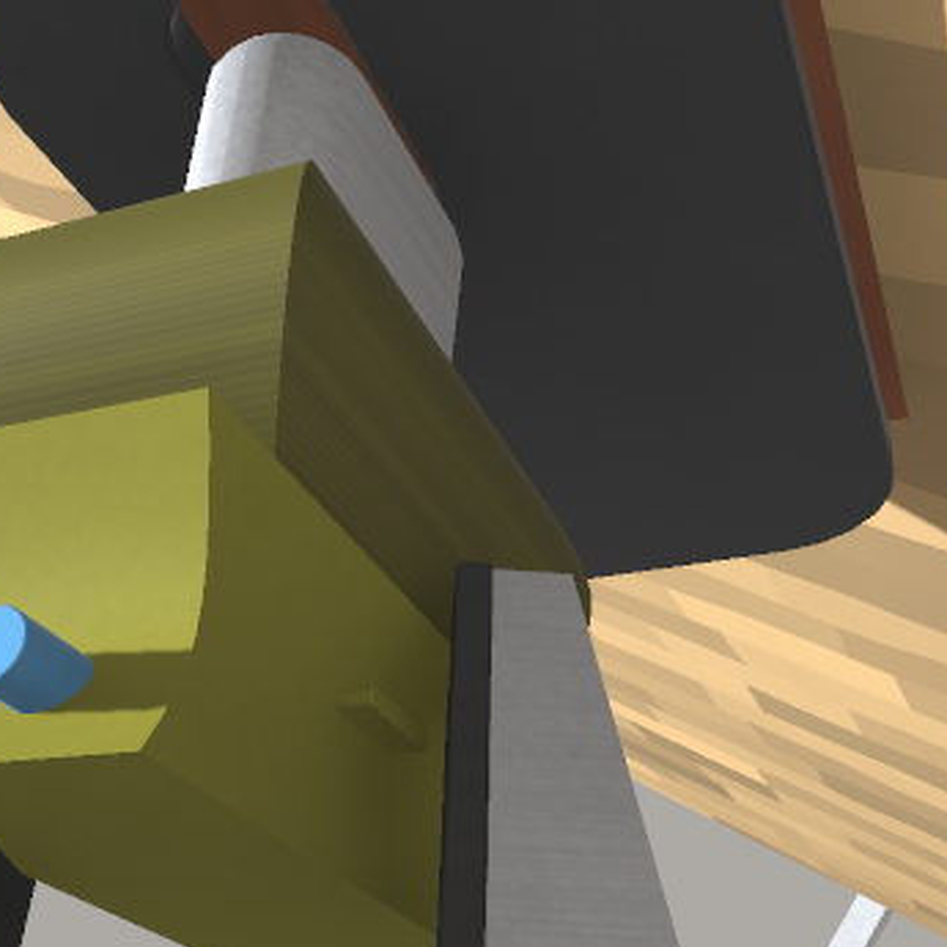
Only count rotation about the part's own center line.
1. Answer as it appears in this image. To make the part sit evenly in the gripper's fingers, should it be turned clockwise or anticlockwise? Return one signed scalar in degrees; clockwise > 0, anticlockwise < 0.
26
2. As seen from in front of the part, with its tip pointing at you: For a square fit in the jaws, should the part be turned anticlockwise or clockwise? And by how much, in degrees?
Anticlockwise, 26 deg
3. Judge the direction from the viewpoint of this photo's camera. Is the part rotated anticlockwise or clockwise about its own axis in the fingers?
Anticlockwise
